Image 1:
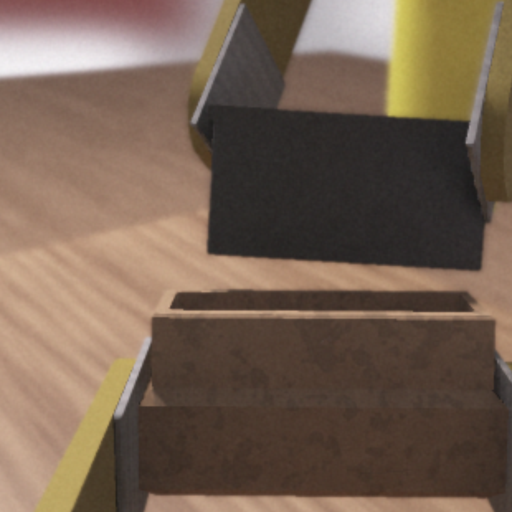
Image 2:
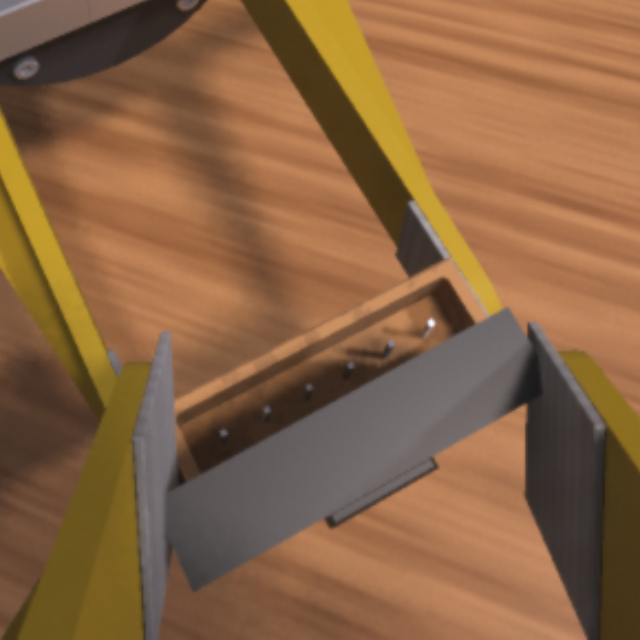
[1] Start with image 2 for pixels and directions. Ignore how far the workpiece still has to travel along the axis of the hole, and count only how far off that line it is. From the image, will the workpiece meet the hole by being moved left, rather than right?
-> Yes
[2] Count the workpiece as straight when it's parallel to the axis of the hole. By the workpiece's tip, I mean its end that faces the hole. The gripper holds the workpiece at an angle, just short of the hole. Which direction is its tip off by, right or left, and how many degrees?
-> Right, 2 degrees
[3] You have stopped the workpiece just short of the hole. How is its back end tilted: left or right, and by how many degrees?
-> Left, 2°
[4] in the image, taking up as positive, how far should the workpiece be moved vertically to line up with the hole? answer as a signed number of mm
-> +10.5 mm
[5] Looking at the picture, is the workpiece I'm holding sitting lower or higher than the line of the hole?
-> lower
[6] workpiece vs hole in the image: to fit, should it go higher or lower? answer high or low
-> high
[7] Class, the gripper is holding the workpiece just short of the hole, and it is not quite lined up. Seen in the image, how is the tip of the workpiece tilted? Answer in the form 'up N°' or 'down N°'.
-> up 4°
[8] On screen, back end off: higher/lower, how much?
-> Lower, 4°
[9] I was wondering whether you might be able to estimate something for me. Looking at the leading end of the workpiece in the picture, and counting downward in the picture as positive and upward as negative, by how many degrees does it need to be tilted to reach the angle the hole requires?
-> +4°
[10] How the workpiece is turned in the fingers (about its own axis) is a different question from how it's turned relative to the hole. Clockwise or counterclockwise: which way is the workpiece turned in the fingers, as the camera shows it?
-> counterclockwise
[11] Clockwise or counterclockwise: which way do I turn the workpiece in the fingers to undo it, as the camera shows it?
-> clockwise
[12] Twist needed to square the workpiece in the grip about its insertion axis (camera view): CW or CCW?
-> CW
